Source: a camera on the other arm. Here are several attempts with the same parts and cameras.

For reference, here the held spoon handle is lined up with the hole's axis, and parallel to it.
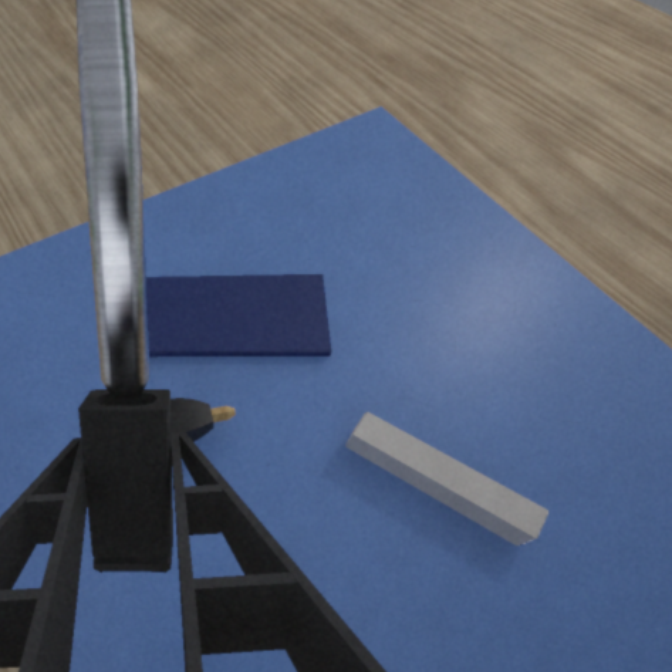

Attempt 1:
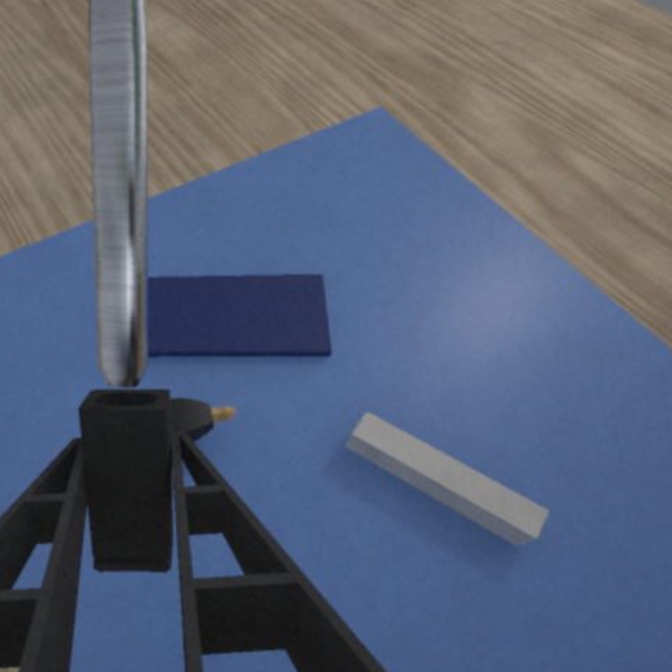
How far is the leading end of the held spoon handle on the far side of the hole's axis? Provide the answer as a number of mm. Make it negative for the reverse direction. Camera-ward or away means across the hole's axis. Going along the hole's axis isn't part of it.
-3.1

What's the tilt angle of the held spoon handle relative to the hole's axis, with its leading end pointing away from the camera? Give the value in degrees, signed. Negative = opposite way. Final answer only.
-3

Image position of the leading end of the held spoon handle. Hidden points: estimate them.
(123, 384)

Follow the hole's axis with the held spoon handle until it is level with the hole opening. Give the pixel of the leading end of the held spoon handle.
(124, 403)

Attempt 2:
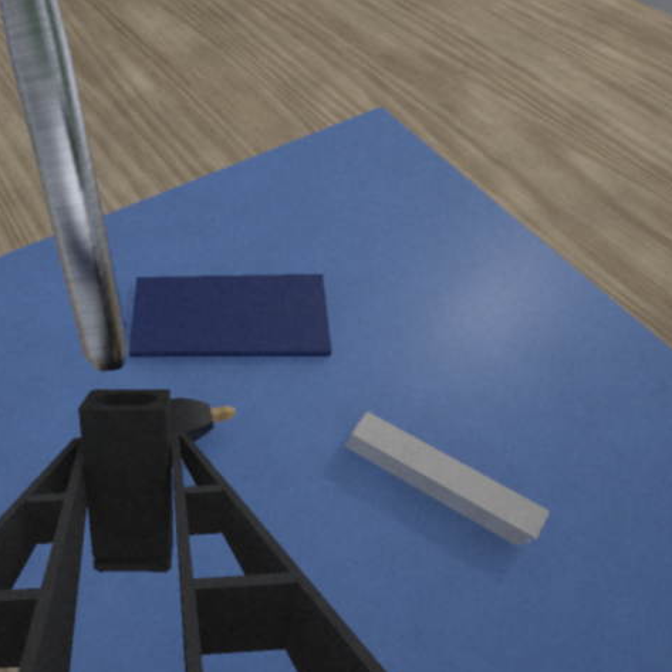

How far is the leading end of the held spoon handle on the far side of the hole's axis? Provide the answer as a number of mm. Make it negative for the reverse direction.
+4.5

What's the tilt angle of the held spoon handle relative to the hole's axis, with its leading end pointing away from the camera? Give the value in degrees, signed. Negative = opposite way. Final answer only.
+5

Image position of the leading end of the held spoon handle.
(110, 367)

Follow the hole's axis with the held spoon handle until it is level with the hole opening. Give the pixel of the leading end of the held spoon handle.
(112, 393)

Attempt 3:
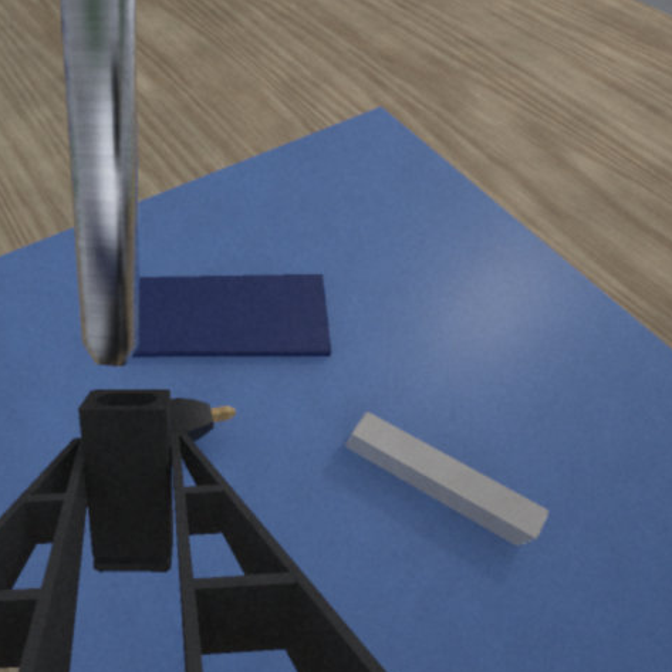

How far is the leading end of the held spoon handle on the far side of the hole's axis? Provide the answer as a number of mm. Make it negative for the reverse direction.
-12.9

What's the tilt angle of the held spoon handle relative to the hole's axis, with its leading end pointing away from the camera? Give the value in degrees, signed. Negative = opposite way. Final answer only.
+7

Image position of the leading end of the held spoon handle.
(111, 362)

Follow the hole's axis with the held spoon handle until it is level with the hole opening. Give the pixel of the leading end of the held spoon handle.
(115, 420)

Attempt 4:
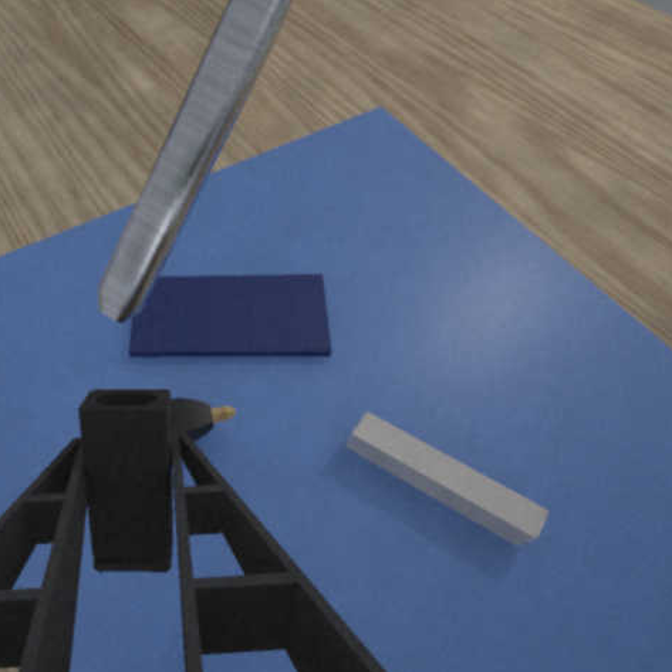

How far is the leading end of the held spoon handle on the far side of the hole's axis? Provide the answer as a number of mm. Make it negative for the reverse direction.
+5.8

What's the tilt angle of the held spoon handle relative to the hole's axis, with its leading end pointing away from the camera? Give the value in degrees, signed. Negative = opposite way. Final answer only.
+7

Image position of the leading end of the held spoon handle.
(111, 316)

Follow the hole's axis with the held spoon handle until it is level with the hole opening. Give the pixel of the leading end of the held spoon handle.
(116, 391)

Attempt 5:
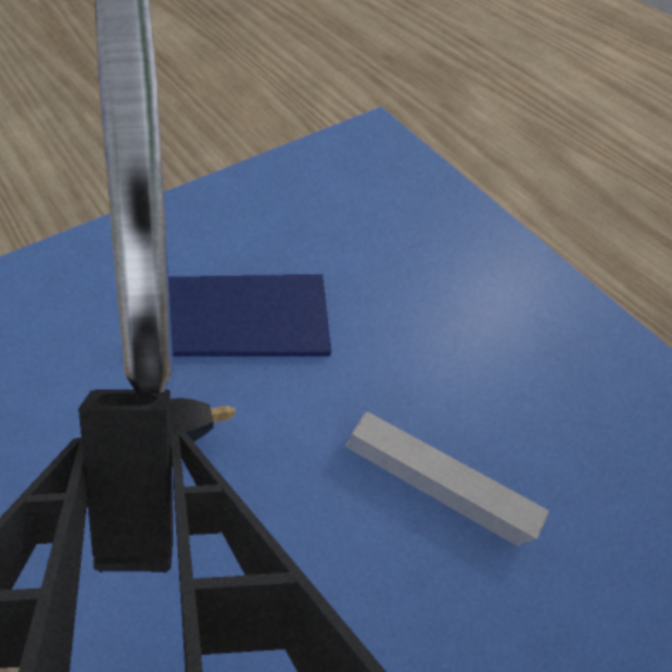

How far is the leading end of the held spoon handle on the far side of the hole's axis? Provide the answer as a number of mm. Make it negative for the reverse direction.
-0.8

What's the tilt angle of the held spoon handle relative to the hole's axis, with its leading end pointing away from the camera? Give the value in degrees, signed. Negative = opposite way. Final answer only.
-1

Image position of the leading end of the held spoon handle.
(150, 391)

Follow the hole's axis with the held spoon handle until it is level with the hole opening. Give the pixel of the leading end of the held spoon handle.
(150, 399)
